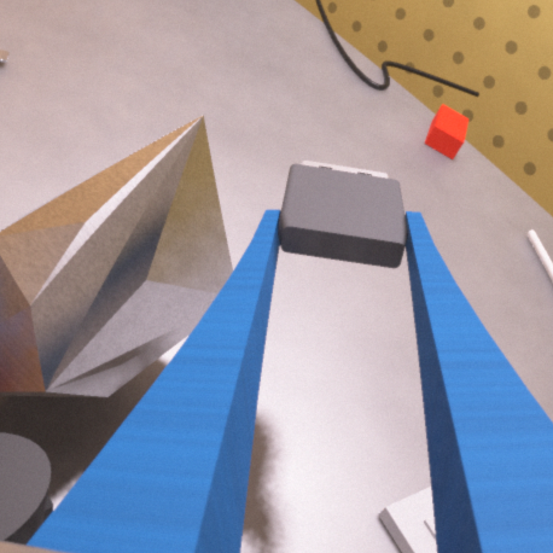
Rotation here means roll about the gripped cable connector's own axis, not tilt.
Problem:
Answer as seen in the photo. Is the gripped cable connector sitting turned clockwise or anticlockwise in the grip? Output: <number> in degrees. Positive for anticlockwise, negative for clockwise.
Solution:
-8.8
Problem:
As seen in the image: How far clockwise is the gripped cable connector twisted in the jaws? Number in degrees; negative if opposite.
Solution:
8.8
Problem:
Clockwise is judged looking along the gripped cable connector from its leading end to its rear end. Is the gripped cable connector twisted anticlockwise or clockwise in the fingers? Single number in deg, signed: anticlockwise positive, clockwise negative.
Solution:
8.8
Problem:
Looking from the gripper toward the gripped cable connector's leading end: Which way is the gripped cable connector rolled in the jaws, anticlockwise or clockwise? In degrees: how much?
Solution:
Clockwise, 8.8°
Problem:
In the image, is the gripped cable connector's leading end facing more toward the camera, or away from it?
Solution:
Away
